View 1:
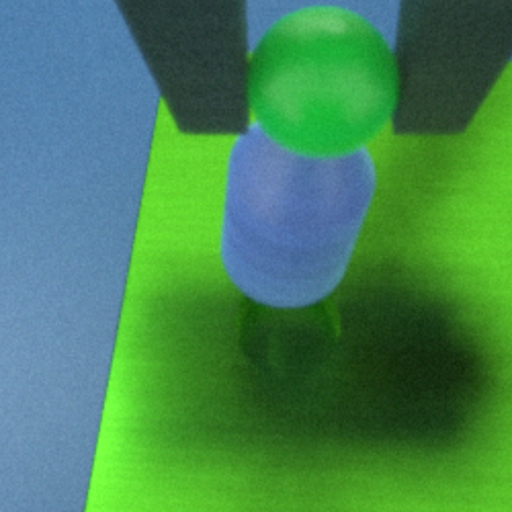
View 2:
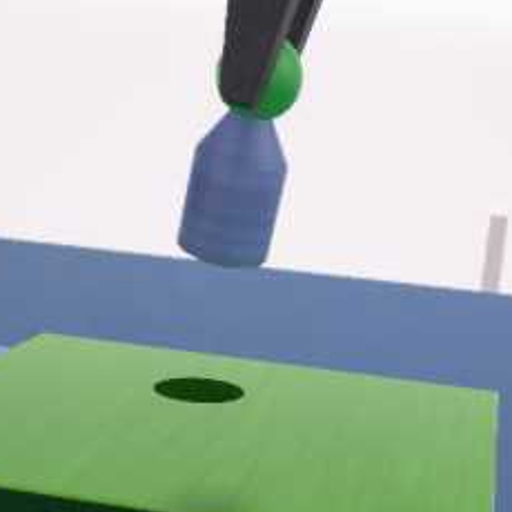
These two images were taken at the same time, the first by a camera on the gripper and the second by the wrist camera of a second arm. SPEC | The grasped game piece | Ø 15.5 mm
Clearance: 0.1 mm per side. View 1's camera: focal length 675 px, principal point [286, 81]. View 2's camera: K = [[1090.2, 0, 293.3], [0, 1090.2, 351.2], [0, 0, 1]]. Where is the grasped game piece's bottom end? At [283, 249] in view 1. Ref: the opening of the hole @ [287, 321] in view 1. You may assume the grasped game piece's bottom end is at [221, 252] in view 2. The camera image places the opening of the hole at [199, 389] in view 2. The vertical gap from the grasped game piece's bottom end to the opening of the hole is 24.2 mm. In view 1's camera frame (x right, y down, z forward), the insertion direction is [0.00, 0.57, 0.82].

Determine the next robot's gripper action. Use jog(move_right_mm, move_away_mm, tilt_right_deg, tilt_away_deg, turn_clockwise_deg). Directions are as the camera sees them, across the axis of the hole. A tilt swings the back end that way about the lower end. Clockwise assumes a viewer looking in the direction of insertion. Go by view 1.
jog(0.5, -2.1, -7, -10, 0)
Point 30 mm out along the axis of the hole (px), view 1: [288, 248]
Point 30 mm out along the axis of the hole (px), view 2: [210, 216]
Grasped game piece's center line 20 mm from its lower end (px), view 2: [246, 136]
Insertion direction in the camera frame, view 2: [-0.08, 0.97, 0.23]
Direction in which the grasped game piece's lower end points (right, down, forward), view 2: [-0.23, 0.90, 0.37]
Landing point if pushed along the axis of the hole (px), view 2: [211, 390]
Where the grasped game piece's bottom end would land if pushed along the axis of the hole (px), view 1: [284, 307]
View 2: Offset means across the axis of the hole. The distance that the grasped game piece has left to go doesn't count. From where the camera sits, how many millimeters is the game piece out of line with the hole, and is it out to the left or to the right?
2 mm, to the right
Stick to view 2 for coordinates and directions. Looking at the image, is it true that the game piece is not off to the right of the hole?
No
